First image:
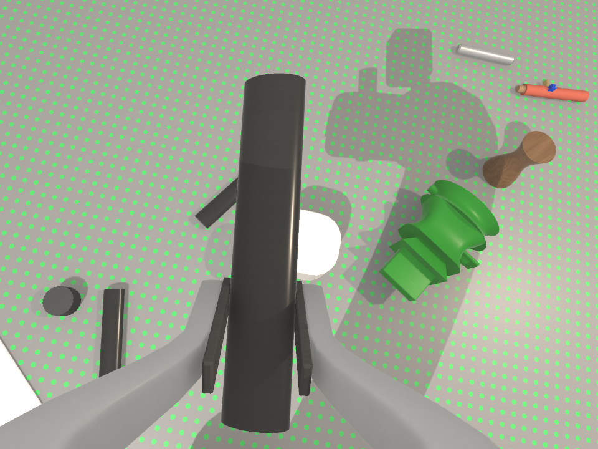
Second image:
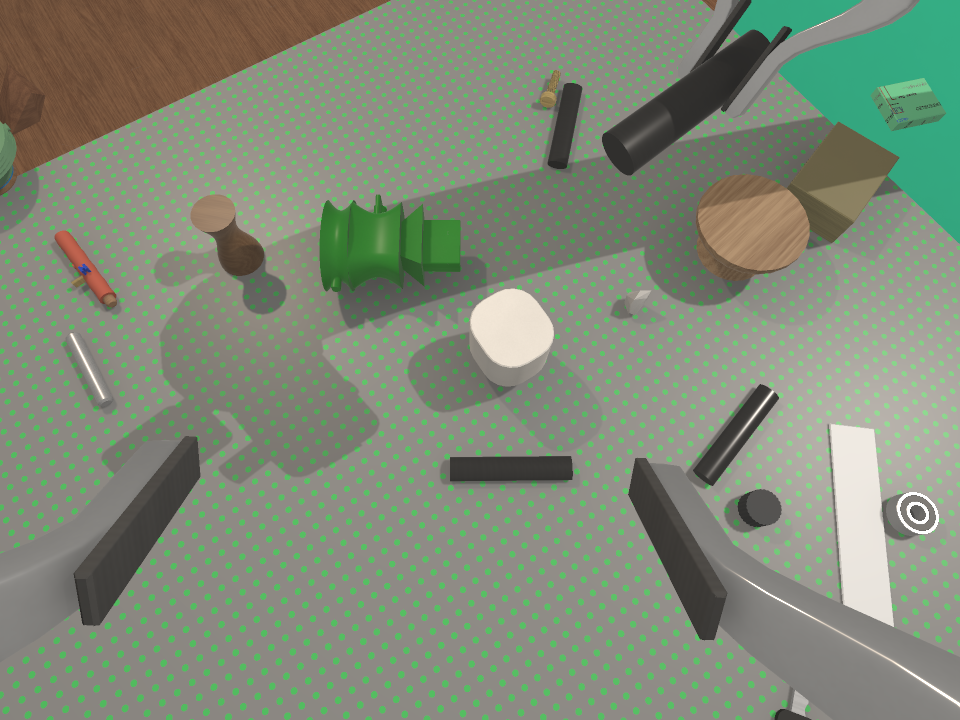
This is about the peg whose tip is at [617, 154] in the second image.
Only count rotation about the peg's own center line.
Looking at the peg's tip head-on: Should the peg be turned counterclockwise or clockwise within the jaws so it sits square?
Counterclockwise
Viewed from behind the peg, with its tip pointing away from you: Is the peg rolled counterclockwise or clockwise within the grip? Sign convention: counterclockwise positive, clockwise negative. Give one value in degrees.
22
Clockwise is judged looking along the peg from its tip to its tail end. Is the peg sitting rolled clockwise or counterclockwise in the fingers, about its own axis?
Clockwise
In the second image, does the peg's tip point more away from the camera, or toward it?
Toward
